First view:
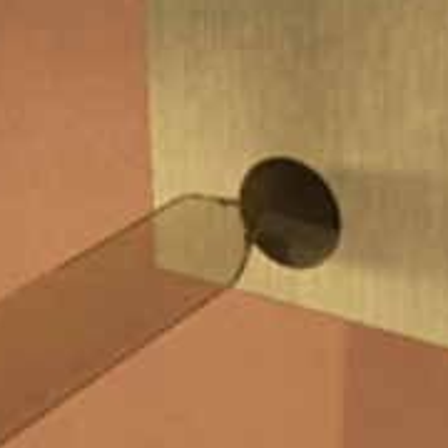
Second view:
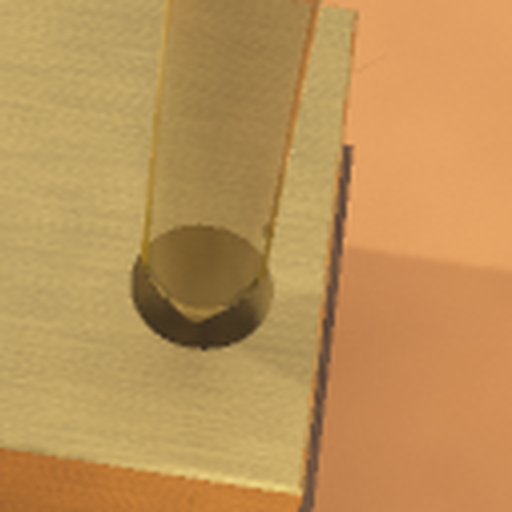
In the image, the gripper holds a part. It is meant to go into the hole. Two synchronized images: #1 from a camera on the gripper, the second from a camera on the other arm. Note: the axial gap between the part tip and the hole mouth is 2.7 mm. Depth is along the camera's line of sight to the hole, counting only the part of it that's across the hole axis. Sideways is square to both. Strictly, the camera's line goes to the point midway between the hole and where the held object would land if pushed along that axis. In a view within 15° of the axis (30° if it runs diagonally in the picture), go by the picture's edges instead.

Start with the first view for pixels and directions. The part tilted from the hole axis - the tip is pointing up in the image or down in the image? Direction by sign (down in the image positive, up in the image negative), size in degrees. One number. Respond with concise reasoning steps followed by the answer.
Tip at (252, 211)
50 mm back along its center line: (42, 344)
If it were straight, that would be at (42, 344)
The difference has a component of 0.0 px up in the image
At about 7.83 px/mm, that's 0.0 / 7.83 = 0.0 mm
Its tail end leans asin(0.0 / 50) = 0° that way
=> 0

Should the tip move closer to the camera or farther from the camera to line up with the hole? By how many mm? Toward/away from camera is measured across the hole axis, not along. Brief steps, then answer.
The first view: tip at (252, 211), hole at (288, 213)
The second view: tip at (196, 308), hole at (202, 286)
Let g be the gap along the axis, d the offset away from the first view's camera, and s the offset downward in the first view
s ≈ -3.3 mm
In the first view it looks 4.5 mm out along the axis: 0.61 g + 0.79 d + 0.01 s = 4.5
In the second view it looks -2.9 mm out along the axis: 0.5 g - 0.68 d + 0.54 s = -2.9
Solving: g = 2.7 mm, d = 3.6 mm
=> Closer, 3.6 mm
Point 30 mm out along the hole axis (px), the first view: (176, 287)
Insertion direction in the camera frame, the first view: [0.56, -0.44, 0.70]
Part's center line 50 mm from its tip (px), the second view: (231, 76)
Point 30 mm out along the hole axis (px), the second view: (221, 157)
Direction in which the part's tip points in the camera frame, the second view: [-0.05, 0.52, 0.85]
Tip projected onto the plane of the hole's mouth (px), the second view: (195, 318)
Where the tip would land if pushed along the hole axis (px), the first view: (261, 206)
